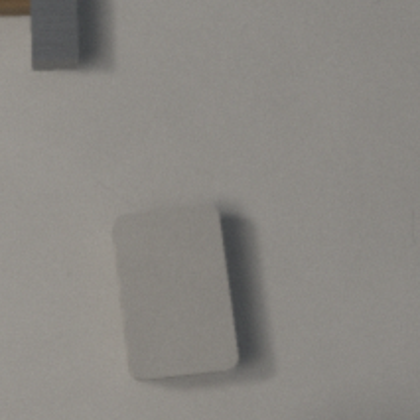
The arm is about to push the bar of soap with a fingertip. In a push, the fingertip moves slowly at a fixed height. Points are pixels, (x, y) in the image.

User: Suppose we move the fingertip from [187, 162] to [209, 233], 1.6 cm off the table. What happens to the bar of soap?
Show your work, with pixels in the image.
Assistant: In the image, it goes mostly down.
The center of mass is at [173, 293].
The push's line passes right of the center of mass.
Pushing down, right of the center of mass, turns it clockwise.
Answer: It slides, and turns clockwise by about 15° (seen from above).
